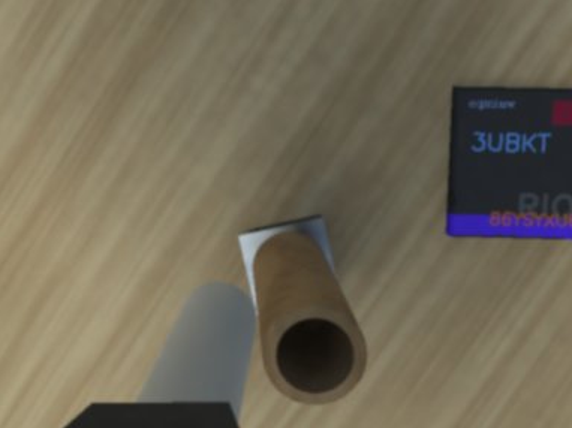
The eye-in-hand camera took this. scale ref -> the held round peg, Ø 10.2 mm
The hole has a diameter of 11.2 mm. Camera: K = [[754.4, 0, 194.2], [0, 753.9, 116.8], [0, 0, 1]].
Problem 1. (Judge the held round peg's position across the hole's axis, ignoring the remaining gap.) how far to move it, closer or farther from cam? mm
farther, 10 mm

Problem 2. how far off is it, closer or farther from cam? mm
closer, 10 mm

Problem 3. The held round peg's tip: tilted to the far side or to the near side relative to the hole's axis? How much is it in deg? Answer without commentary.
Far side, 1°

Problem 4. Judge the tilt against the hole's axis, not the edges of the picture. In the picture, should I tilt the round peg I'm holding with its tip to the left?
Yes

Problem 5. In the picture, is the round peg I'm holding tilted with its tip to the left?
No

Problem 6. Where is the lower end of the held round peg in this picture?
[218, 318]

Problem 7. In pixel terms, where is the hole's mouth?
[315, 355]

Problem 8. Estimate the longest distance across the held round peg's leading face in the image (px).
77 px

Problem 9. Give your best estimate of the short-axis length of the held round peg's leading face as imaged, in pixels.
72 px

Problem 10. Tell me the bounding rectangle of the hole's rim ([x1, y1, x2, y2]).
[276, 318, 354, 393]

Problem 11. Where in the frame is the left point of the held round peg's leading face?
[181, 322]

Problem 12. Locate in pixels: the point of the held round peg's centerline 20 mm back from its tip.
[197, 383]

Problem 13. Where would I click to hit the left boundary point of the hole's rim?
[276, 360]

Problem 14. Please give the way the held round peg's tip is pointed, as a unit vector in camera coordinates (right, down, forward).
[0.15, -0.08, 0.99]

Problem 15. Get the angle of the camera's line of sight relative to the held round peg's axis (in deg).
21°

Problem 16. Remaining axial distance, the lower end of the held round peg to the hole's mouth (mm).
7 mm

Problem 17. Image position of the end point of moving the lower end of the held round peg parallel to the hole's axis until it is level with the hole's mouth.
[219, 301]
